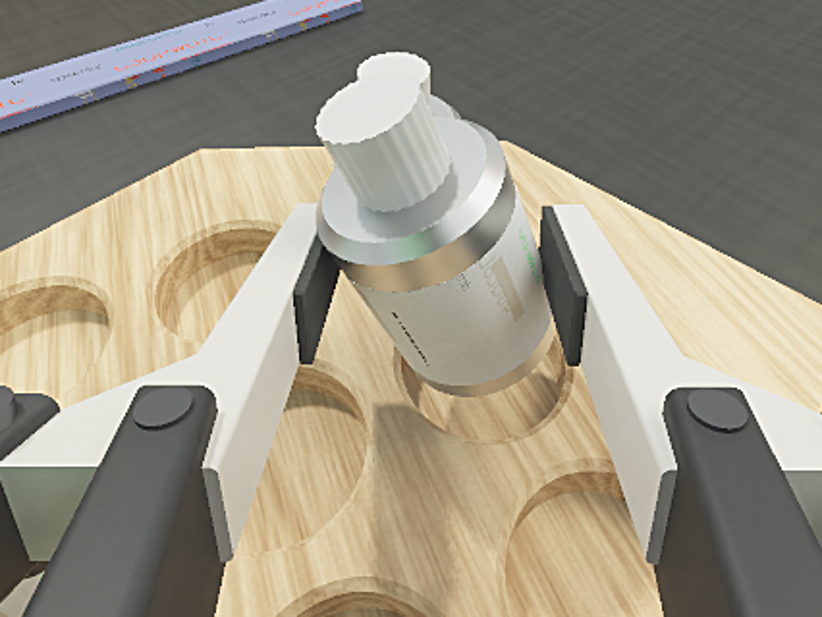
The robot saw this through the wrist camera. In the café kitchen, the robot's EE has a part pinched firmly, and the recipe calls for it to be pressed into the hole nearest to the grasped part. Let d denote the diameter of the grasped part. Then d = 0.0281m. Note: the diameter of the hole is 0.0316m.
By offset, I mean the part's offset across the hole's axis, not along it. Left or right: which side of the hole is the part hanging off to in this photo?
left
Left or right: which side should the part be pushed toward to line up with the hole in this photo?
right
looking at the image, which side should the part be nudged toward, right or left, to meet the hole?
right
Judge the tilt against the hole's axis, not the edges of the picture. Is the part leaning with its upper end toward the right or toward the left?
Its upper end is leaning toward the left.
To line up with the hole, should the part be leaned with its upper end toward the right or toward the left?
Its upper end should be leaned toward the right.
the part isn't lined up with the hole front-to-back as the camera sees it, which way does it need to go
back, away from the camera
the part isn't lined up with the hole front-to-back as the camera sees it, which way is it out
forward, toward the camera
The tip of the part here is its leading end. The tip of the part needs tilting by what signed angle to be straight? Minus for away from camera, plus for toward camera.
+3°
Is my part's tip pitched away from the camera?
Yes.
